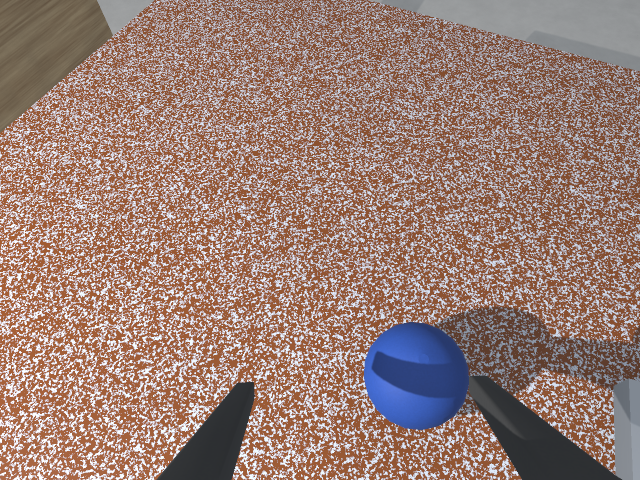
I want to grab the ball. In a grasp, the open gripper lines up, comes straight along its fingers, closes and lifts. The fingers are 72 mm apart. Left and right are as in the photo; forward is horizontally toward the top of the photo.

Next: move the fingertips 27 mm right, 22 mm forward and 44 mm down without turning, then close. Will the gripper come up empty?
No.
